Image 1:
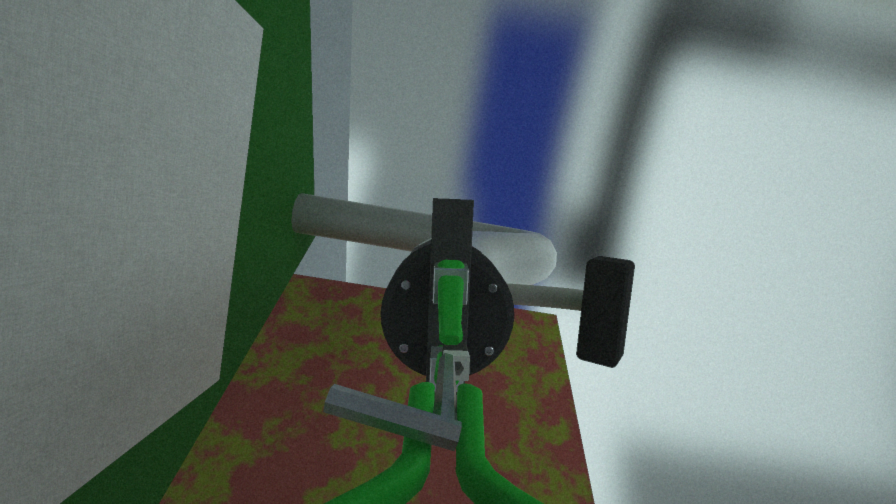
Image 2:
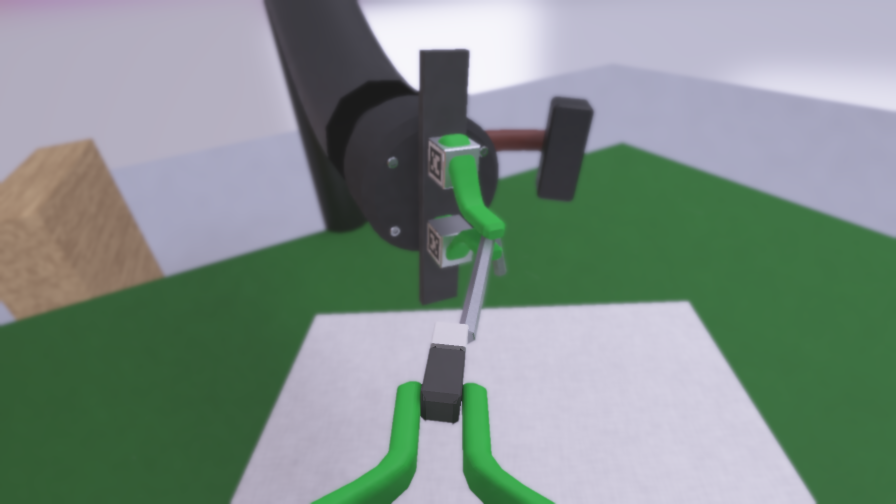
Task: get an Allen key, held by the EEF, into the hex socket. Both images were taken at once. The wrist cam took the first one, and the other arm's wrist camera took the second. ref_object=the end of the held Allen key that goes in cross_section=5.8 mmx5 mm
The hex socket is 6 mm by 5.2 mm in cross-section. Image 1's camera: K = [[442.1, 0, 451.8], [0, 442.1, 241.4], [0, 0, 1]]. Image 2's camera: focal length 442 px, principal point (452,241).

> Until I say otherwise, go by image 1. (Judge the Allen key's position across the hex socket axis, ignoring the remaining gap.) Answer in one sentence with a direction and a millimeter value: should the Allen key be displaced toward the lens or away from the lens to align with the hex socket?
It should be displaced 4 mm away from the lens.

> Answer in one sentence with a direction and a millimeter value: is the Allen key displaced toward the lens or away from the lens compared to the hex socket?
It is displaced 4 mm toward the lens.

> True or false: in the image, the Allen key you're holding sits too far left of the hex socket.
True

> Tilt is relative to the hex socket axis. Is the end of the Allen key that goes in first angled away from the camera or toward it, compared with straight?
away

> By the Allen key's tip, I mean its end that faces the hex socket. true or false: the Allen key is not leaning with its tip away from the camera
false

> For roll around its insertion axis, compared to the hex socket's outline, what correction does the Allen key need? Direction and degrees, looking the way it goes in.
Counterclockwise 14°

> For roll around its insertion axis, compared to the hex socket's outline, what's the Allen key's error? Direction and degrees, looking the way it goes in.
Clockwise 14°
